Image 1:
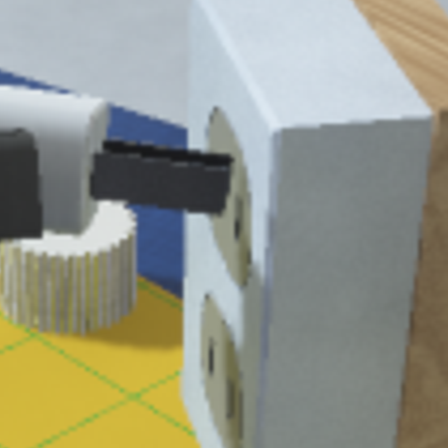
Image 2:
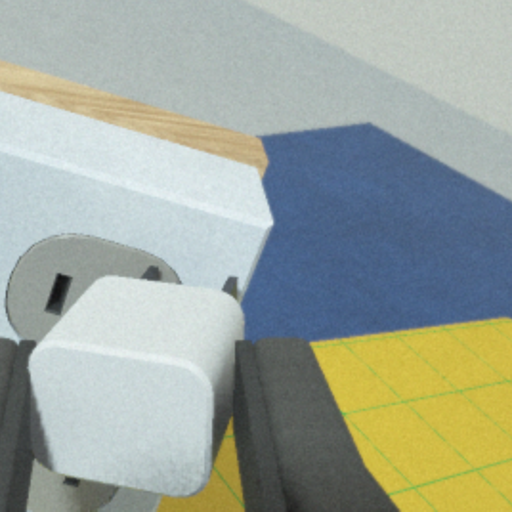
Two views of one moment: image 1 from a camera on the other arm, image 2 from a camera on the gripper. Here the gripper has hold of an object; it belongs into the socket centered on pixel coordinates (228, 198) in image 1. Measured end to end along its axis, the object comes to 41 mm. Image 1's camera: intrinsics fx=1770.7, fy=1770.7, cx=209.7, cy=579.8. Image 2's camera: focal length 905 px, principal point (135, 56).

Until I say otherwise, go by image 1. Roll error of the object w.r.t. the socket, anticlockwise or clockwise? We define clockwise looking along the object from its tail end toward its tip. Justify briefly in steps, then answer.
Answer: Across its tip, its midline runs from (226, 207) to (232, 162)
Matched to the socket, that would run from (226, 205) to (231, 164)
So it's rolled about 18° anticlockwise
=> Anticlockwise

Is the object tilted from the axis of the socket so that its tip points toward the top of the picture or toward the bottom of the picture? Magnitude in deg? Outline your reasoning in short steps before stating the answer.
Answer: Tip at (229, 185)
20 mm back along its center line: (87, 166)
If it were straight, that would be at (88, 197)
The difference has a component of 31.6 px toward the top of the picture
At about 7.38 px/mm, that's 31.6 / 7.38 = 4.3 mm
Its tail end leans asin(4.3 / 20) = 12° that way, so its tip points toward the bottom of the picture
=> 12 degrees down

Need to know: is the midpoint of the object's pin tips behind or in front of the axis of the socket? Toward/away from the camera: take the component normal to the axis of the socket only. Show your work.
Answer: Image 1: tip at (229, 185), socket at (228, 198)
Image 2: tip at (193, 289), socket at (95, 304)
Let g be the gap along the axis, d the offset away from image 1's camera, and s the offset downward in image 1
s ≈ -1.9 mm
In image 1 it looks -0.3 mm out along the axis: 0.97 g + 0.22 d = -0.3
In image 2 it looks 15.2 mm across the axis (right is positive): -0.96 d + 0.27 s = 15.2
Solving: g = 3.4 mm, d = -16.4 mm
=> In front

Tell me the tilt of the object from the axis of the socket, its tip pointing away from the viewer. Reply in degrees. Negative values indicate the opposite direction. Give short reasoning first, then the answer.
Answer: If it were straight, the object would be seen about 77° from end-on
It's seen about 91° from end-on
Its tail end leans 91 - 77 = 14° away from the viewer, so its tip points toward the viewer
=> -14
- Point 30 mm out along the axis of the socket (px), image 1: (28, 215)
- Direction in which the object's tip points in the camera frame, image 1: [0.99, 0.14, -0.01]
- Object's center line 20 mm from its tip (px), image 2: (161, 343)
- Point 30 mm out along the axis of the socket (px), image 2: (86, 432)
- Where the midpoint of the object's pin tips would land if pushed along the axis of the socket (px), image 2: (192, 278)
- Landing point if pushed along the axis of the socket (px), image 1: (252, 183)
